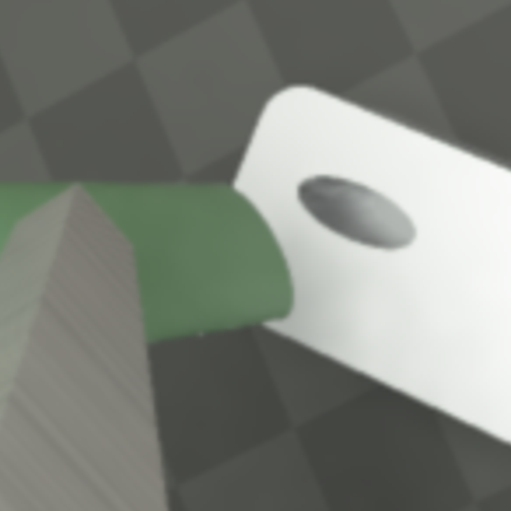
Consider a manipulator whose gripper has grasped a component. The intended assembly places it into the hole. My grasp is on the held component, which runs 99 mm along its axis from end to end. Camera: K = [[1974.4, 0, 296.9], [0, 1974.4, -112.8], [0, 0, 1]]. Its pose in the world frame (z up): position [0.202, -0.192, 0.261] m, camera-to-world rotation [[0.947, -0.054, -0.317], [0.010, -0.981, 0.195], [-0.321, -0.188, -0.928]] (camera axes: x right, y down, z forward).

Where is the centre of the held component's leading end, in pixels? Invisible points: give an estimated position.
(253, 251)
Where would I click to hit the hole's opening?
(355, 212)
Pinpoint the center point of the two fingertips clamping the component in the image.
(15, 263)
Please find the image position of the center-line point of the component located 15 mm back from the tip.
(199, 255)
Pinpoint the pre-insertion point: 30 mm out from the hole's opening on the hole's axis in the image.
(272, 202)
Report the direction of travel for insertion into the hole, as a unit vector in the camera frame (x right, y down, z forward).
[0.32, 0.19, 0.93]
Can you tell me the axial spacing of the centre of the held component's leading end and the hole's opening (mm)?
30.4
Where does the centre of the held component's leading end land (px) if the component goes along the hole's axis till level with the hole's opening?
(341, 255)
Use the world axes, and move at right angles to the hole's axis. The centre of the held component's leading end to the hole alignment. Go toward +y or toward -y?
+y
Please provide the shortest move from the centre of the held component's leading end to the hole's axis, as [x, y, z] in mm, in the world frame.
[1.8, 5.1, 0.0]
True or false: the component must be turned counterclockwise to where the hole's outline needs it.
True
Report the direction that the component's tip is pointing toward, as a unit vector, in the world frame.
[0.02, 0.04, -1.00]
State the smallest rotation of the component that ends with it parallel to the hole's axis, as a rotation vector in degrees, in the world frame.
[-2, 1, 0]
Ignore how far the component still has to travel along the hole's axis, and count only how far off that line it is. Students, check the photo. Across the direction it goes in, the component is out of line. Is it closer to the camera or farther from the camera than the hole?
Farther
